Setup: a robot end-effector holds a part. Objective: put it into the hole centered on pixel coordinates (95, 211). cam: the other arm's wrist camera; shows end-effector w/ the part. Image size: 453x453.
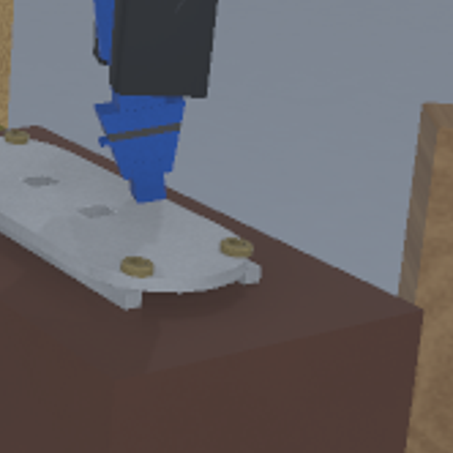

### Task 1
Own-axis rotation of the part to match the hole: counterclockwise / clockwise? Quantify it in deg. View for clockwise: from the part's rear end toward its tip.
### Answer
Hard to tell from this view: somewhere between 14.0° counterclockwise and 55.0° counterclockwise. I'd look again from closer, or from another side.

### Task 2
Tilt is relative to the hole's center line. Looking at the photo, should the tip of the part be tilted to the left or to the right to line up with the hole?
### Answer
To the left.

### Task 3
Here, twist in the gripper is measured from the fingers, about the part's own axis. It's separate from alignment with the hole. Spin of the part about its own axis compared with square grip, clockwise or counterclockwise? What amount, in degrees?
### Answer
Hard to tell from this view: probably between 5.0° clockwise and 37.0° counterclockwise. A closer look or another angle would help.

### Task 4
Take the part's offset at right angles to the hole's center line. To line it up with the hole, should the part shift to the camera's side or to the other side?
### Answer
the camera's side

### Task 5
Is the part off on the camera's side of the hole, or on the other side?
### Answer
the other side

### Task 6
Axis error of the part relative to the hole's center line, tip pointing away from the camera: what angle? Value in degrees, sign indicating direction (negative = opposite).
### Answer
7.3

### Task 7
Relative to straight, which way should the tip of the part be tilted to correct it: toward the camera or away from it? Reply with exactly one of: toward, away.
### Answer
toward

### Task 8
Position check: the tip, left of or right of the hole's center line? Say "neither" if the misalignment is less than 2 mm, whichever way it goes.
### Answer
Right

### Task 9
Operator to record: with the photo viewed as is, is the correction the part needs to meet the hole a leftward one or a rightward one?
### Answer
Leftward
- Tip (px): (148, 197)
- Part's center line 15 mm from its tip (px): (140, 119)
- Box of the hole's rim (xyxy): [73, 204, 117, 217]
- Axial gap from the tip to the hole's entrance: 0.7 mm
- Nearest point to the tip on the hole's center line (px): (96, 207)
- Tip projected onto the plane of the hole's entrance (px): (148, 201)
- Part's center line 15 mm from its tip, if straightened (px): (154, 115)
